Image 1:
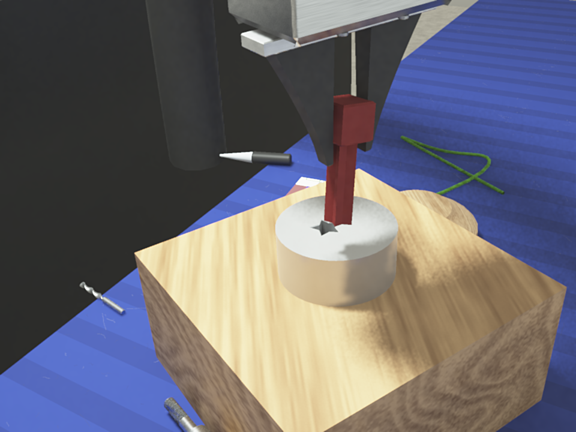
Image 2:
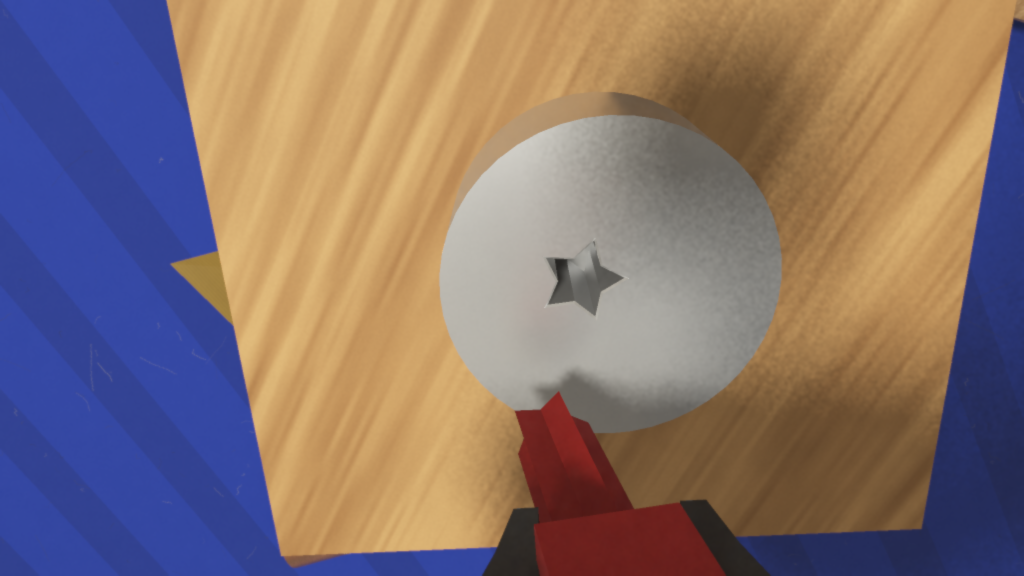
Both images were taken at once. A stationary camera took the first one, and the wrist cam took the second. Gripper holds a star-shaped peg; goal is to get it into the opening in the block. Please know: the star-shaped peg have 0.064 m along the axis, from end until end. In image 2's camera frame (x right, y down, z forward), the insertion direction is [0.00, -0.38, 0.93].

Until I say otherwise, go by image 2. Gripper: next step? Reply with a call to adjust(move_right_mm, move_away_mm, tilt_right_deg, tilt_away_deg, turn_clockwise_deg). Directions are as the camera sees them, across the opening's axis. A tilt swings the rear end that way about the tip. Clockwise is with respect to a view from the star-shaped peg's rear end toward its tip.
adjust(10.6, -21.8, -9, 4, 1)
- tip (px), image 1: (338, 221)
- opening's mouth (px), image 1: (326, 227)
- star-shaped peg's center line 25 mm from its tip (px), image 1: (341, 175)
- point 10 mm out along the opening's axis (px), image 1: (325, 212)
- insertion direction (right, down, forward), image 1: [0.05, 0.85, 0.53]
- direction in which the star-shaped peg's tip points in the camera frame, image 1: [-0.03, 0.92, 0.39]
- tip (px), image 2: (548, 427)
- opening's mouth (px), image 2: (581, 280)
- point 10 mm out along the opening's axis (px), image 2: (586, 299)
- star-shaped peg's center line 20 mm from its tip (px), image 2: (571, 481)
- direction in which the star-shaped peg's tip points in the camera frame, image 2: [-0.14, -0.28, 0.95]
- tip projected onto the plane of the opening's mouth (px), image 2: (544, 381)
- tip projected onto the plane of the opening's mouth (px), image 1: (339, 250)
